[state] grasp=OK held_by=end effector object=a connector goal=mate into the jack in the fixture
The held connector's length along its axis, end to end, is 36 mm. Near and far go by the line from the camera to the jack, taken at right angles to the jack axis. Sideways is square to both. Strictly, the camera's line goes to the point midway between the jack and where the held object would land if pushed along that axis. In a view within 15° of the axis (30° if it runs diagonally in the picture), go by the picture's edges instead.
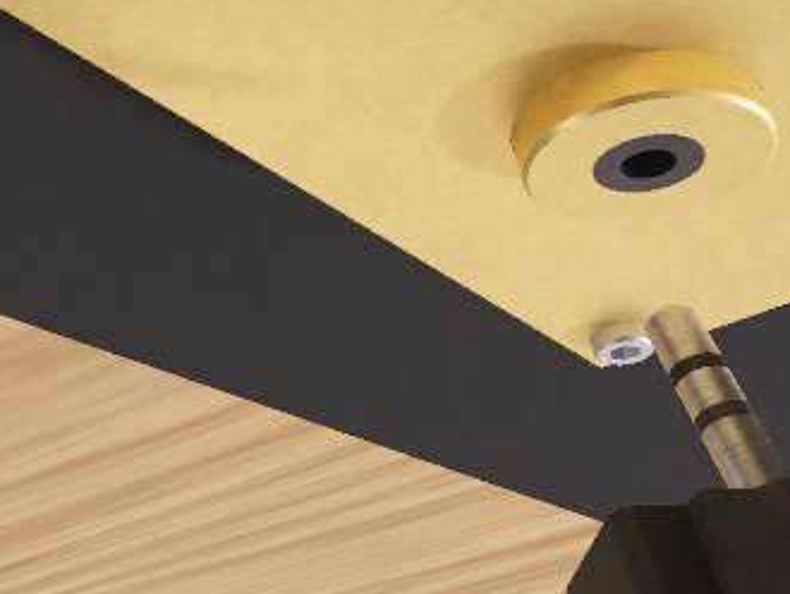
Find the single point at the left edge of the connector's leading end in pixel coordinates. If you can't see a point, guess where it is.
[648, 321]
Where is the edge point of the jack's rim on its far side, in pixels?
[652, 176]
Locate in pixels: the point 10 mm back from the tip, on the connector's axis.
[740, 448]
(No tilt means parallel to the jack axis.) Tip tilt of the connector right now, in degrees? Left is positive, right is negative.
+10°
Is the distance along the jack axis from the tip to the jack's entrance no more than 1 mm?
no
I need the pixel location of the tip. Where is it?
[666, 314]
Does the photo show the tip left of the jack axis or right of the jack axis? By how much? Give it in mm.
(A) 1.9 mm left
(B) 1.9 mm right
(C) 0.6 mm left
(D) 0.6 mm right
A
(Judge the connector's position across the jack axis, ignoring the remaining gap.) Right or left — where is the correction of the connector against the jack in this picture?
Right
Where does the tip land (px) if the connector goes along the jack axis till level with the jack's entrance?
[617, 164]
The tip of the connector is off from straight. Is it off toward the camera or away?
away
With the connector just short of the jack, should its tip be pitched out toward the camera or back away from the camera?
Out toward the camera
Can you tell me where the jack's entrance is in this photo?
[648, 163]
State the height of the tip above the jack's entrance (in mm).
12.0 mm
